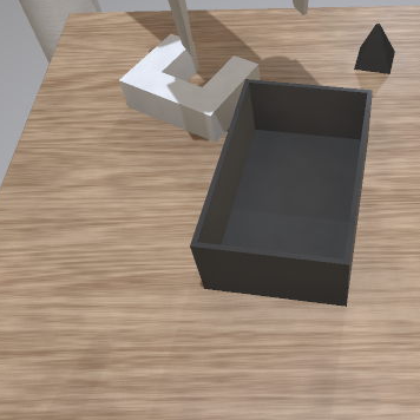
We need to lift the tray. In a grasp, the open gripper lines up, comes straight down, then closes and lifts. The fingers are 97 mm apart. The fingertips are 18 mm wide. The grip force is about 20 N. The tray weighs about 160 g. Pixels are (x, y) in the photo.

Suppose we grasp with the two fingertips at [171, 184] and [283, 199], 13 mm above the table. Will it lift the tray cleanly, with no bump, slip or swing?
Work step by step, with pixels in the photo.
Way in: clear.
The fingers overlap it by 46 mm from their tips.
Width at the pads: 4 mm
Once gripped, the pads press on it head-on.
Weight: about 160 g
Center of mass: [292, 191], 53 mm horizontally from the middle of where it's gripped
The pads can hold that.
Answer: Yes
